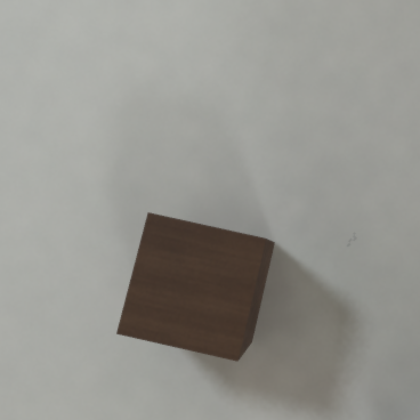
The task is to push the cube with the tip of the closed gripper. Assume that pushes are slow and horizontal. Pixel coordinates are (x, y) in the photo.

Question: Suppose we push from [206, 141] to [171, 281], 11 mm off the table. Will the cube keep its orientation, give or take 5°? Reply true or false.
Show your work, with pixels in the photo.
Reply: In the photo, it goes mostly down.
The center of mass is at [204, 282].
The push's line passes left of the center of mass.
Pushing down, left of the center of mass, turns it counterclockwise.
Answer: false
